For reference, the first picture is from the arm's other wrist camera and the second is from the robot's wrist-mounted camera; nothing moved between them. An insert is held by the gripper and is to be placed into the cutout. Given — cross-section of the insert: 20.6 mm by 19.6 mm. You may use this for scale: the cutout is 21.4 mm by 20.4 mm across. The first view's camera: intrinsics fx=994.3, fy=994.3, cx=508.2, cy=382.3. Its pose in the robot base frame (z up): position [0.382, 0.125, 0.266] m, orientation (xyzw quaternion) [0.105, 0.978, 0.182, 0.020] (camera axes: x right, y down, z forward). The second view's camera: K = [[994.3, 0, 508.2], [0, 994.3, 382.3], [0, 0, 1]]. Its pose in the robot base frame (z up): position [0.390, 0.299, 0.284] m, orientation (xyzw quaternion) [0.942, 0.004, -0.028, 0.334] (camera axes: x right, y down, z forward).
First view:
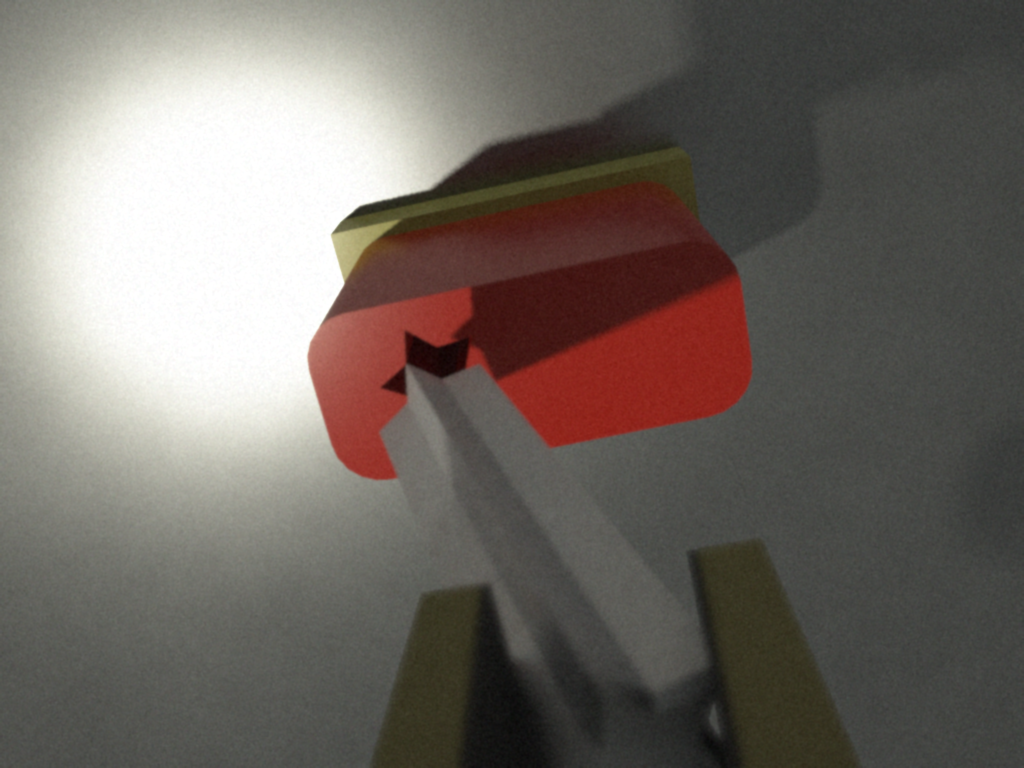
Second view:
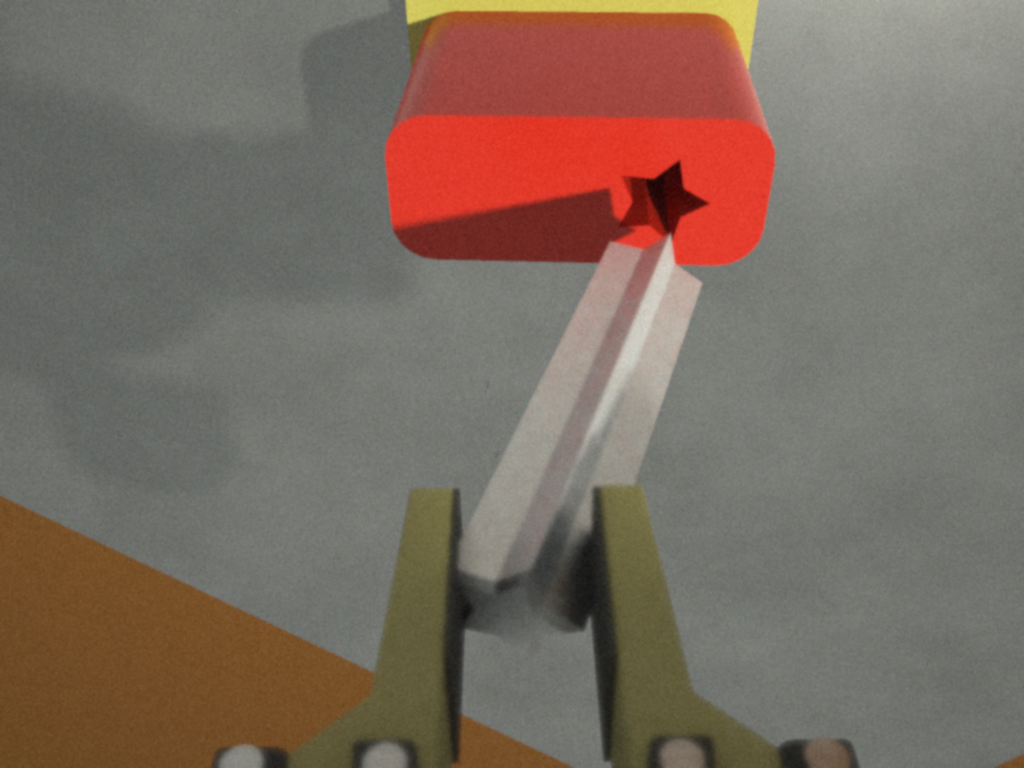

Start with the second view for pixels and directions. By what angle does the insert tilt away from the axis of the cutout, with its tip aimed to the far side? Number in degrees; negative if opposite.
3
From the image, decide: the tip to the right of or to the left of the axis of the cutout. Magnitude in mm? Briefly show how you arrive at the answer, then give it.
Tip at [651, 271], cutout at [659, 202]
Gap along the axis ≈ 24.6 mm
Pushed straight in, it lands at [645, 212]
Its miss has a component of 15.6 px left
Scale that way ≈ 4.5 px/mm
Offset = 15.6 / 4.5 = 3.5 mm
Final answer: 3.5 mm left
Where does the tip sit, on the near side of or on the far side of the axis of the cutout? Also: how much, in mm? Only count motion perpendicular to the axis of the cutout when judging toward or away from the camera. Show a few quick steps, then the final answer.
The second view: tip at [651, 271], cutout at [659, 202]
The first view: tip at [438, 410], cutout at [434, 376]
Let g be the gap along the axis, d the offset away from the second view's camera, and s the offset to the right in the second view
s ≈ -3.5 mm
In the second view it looks 13.6 mm out along the axis: 0.49 g + 0.87 d + 0.01 s = 13.6
In the first view it looks 5.6 mm out along the axis: 0.36 g - 0.77 d + 0.53 s = 5.6
Solving: g = 24.6 mm, d = 1.8 mm
Final answer: 1.8 mm to the far side
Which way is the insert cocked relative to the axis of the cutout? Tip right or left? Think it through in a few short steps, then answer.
Tip at [651, 271]
50 mm back along its center line: [588, 422]
If it were straight, that would be at [667, 433]
The difference has a component of 77.9 px left
At about 5.95 px/mm, that's 77.9 / 5.95 = 13.1 mm
Its tail end leans asin(13.1 / 50) = 15° that way, so its tip points right
Final answer: right
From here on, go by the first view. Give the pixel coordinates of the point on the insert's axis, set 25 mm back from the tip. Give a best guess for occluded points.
[471, 464]
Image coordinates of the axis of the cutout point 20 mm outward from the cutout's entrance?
[426, 416]
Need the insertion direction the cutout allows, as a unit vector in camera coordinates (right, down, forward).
[0.00, -0.36, 0.93]
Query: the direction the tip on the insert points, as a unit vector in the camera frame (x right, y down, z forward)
[-0.26, -0.30, 0.92]
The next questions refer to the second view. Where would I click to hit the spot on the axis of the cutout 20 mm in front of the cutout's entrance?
[665, 249]
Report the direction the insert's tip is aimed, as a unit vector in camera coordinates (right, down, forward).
[0.32, -0.60, 0.74]
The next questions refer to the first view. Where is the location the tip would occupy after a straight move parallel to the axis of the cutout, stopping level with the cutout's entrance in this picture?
[447, 361]
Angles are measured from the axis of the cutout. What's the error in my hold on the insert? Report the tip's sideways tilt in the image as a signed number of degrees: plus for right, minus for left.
-14°
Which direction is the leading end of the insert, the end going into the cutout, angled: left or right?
left
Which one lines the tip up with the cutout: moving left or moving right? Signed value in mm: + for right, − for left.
-1.8
